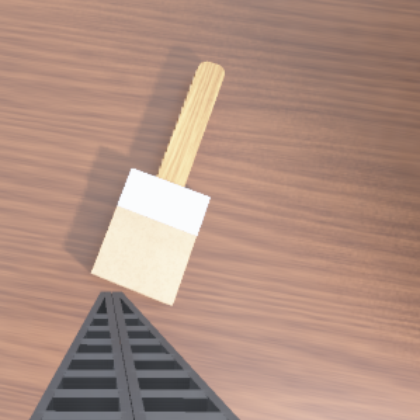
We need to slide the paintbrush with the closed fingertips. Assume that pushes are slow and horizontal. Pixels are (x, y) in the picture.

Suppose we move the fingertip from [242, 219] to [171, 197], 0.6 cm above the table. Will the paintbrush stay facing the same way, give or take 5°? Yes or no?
Yes
